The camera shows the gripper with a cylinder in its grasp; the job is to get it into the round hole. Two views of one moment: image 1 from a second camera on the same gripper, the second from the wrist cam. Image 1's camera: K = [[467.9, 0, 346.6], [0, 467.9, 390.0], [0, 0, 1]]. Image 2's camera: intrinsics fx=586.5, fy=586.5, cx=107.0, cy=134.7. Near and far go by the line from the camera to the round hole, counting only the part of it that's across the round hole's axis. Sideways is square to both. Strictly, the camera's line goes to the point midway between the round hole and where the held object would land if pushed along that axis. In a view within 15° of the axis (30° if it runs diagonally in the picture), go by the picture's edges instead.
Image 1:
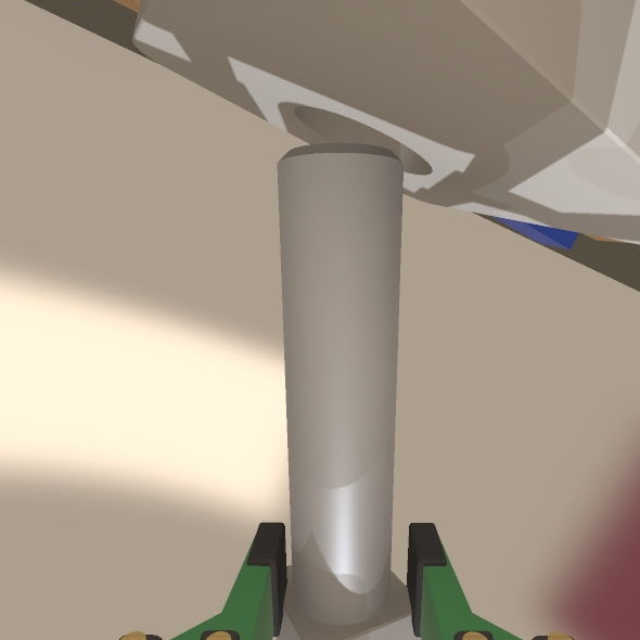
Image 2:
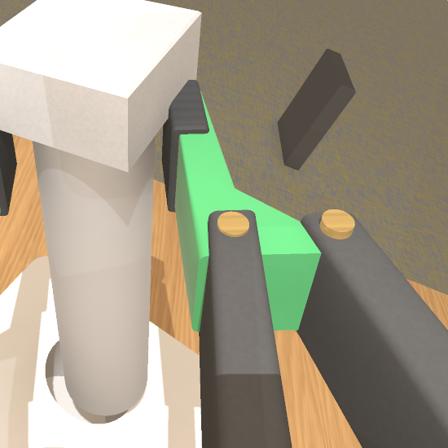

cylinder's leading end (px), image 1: (340, 154)
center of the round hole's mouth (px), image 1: (364, 143)
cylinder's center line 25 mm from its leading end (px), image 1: (340, 281)
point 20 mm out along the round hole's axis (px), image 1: (329, 238)
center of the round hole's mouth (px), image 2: (91, 375)
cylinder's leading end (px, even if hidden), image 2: (106, 377)
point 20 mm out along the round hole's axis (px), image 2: (113, 341)
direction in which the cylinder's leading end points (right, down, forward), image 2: [0.03, 0.79, 0.62]
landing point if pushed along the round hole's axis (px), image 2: (101, 384)
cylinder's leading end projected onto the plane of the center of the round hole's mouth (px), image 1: (348, 133)
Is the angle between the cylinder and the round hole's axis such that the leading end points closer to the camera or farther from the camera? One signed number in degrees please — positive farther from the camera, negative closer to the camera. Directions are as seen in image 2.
12
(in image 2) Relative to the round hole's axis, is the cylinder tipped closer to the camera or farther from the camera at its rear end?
closer
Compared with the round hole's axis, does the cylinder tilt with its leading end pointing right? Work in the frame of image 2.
yes
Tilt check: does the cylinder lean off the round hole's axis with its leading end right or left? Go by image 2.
right
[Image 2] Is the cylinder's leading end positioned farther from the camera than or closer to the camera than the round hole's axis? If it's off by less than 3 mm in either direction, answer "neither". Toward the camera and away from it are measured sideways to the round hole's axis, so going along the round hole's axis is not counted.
neither
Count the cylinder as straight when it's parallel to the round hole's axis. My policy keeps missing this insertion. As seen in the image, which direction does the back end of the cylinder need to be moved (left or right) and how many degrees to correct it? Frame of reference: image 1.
Left, 22 degrees
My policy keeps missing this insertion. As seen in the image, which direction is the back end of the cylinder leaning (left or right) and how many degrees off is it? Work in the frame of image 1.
Right, 22 degrees
